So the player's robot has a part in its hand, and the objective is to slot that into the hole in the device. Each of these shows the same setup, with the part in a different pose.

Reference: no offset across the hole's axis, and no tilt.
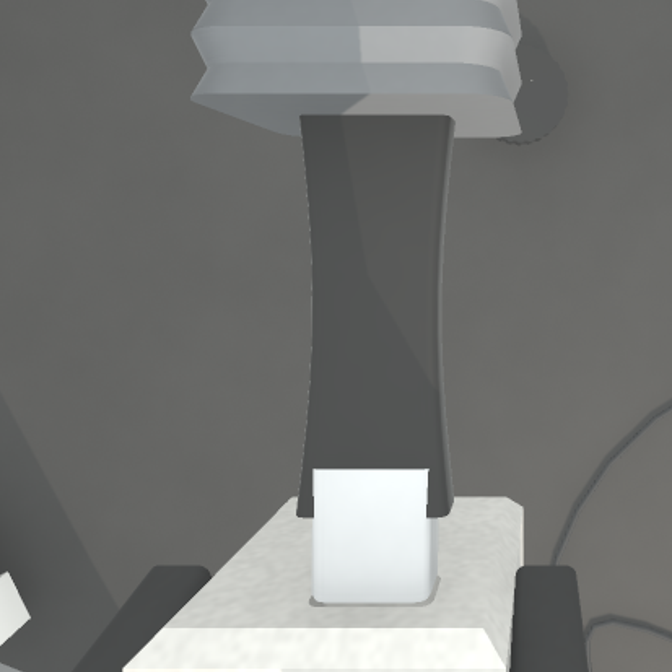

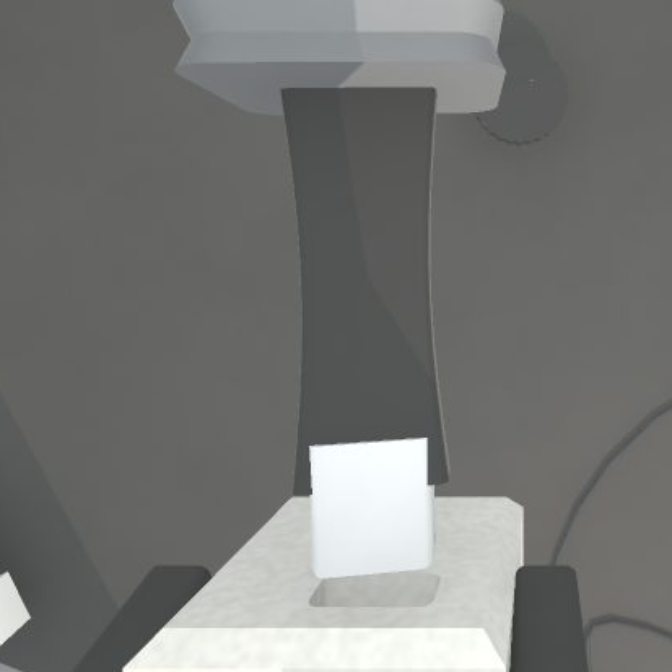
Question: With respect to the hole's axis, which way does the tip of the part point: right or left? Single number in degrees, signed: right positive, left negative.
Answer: 2

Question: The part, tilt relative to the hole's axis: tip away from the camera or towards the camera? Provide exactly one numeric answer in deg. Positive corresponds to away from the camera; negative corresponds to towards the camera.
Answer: 0

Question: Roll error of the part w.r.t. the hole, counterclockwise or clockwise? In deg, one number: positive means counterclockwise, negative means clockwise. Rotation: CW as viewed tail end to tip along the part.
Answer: 7

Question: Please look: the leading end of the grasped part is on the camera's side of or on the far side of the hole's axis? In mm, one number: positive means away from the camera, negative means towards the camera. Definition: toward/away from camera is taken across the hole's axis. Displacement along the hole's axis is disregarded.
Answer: 0.1

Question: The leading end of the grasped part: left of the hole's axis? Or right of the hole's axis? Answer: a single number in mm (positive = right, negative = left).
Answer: 0.0

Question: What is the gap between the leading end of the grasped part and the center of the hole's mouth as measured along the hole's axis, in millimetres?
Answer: 1.9 mm

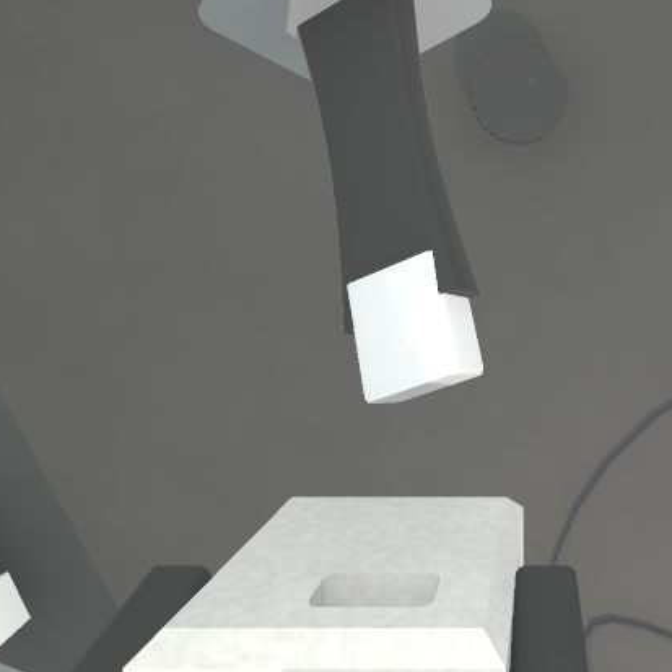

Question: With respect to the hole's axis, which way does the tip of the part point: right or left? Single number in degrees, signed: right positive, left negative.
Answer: 10

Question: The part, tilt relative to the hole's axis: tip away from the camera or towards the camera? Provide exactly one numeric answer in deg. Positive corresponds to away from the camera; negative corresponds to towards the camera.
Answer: -21

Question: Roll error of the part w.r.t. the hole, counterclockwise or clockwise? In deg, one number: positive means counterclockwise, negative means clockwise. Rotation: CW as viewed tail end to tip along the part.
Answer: -24

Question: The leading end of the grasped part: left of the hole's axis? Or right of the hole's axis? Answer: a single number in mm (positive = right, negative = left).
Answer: 3.0

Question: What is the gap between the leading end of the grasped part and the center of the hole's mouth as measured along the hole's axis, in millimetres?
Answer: 12.9 mm

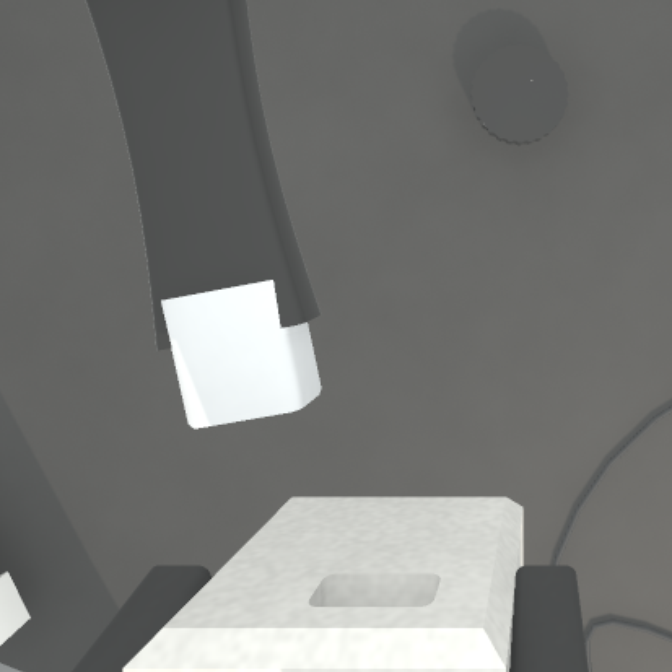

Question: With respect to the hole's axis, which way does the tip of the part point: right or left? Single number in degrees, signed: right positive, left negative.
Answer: 12

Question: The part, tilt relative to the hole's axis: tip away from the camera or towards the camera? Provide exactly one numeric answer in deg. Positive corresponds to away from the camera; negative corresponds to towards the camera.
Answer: 1

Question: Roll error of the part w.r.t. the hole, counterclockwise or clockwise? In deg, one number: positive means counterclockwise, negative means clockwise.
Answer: -4

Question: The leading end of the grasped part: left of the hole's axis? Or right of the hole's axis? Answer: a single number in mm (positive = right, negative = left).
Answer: -7.3

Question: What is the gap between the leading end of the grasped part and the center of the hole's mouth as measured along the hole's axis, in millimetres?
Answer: 11.8 mm

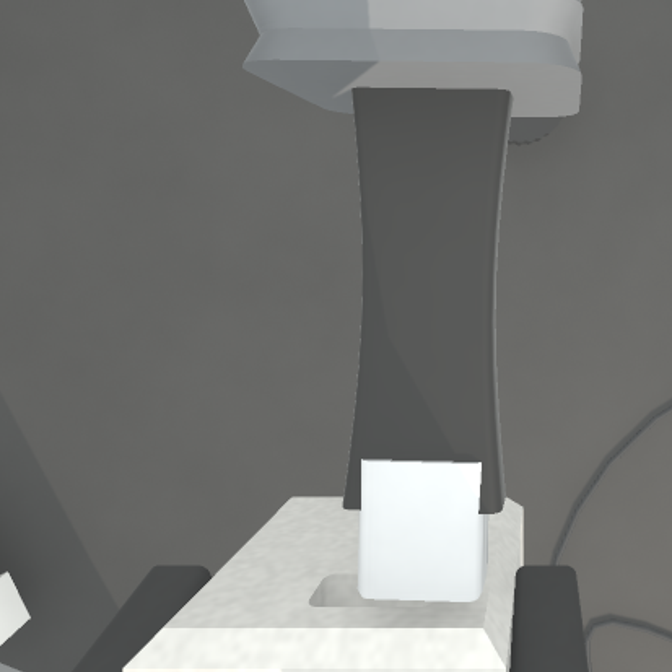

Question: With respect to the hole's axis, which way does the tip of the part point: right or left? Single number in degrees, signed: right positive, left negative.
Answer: -1

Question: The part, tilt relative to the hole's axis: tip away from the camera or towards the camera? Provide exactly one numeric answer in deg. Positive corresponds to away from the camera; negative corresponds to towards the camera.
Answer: 1

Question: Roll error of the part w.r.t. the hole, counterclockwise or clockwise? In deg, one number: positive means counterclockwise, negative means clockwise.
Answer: -2

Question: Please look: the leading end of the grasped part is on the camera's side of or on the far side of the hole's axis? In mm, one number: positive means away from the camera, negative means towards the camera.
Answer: -2.8

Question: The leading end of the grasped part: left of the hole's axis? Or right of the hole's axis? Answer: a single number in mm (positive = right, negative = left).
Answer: 2.9

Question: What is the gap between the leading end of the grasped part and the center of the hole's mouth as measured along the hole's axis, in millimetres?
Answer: 1.4 mm

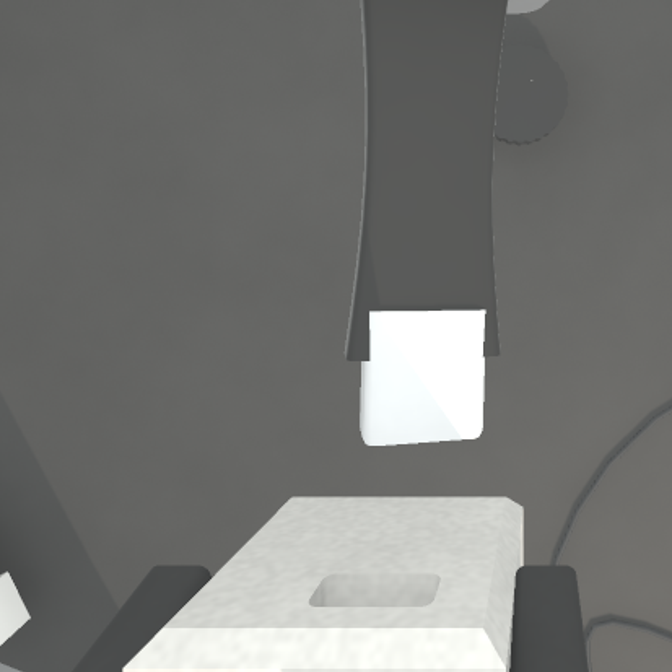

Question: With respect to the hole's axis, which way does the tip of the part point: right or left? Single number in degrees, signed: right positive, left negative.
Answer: -1

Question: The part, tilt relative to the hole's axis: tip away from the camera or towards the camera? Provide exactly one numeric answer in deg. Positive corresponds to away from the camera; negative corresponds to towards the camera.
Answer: 1

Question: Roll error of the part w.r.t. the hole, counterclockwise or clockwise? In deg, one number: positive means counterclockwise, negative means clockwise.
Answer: 19

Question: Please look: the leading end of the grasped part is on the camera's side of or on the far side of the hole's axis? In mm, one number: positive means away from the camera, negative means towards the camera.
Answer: -0.9

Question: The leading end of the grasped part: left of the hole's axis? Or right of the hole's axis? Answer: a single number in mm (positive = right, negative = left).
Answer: 2.7

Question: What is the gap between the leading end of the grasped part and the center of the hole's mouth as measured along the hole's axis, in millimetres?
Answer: 10.1 mm

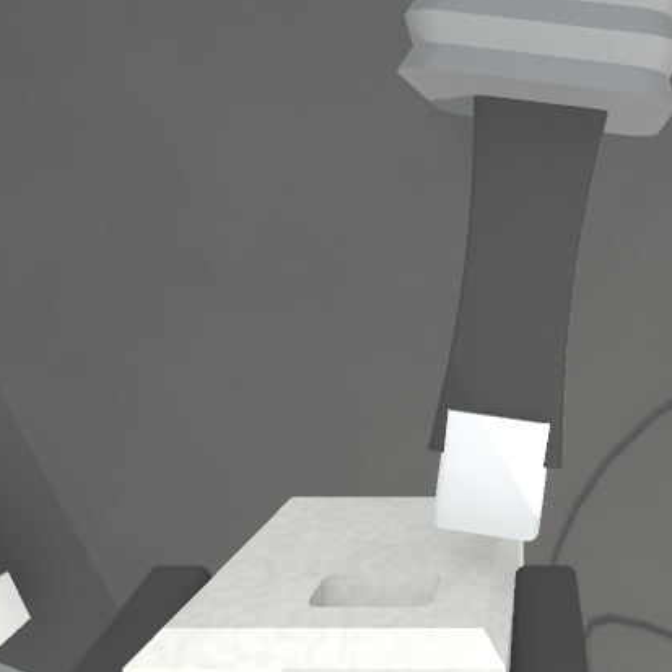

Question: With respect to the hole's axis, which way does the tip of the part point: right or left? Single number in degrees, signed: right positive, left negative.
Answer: -7

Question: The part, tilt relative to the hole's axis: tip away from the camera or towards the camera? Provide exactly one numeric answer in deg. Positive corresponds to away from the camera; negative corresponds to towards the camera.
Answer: 1

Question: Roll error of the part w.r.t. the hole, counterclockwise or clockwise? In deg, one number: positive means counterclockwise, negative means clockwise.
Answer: -3

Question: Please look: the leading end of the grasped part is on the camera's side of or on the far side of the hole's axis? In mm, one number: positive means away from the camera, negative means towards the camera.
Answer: 3.9

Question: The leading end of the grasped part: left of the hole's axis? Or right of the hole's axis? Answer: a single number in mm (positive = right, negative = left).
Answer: 7.4

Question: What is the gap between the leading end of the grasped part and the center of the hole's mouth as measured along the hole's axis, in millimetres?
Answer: 2.2 mm
